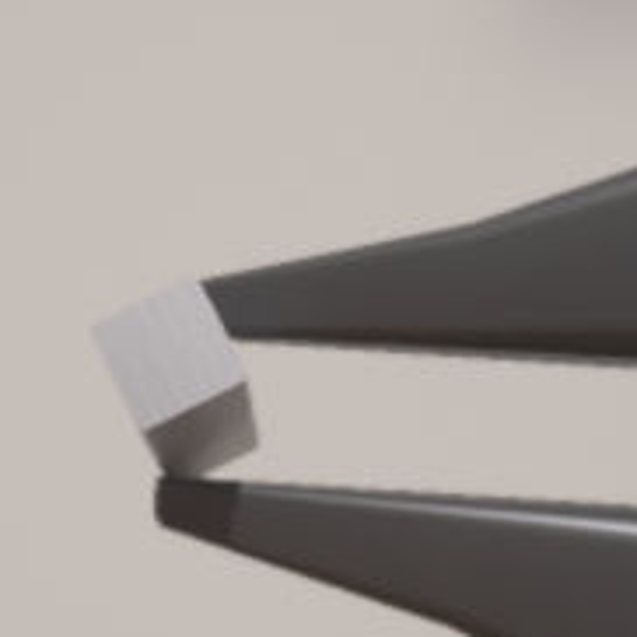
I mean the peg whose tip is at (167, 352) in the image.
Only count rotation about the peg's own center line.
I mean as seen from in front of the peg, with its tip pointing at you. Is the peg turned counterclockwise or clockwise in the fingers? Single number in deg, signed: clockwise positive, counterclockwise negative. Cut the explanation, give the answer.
-31
